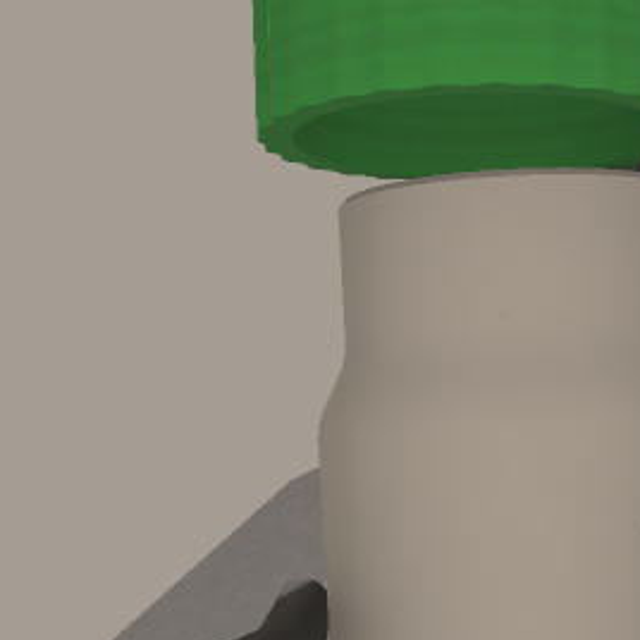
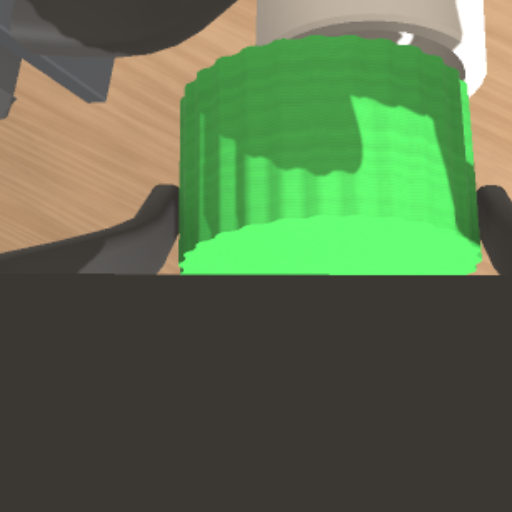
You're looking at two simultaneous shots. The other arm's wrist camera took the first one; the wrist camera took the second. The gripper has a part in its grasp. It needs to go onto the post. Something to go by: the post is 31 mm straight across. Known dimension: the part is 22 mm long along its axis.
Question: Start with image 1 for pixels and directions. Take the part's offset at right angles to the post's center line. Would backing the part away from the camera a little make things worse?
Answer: No

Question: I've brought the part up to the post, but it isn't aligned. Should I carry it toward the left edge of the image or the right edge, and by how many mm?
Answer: The right edge, 2 mm

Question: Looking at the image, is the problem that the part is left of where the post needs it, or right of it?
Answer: It's left of it.

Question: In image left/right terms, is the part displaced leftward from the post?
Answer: Yes

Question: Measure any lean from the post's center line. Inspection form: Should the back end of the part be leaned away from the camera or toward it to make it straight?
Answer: The back end should be leaned 2° toward the camera.

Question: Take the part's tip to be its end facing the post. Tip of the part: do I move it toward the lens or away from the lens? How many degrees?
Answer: Away from the lens, 2°
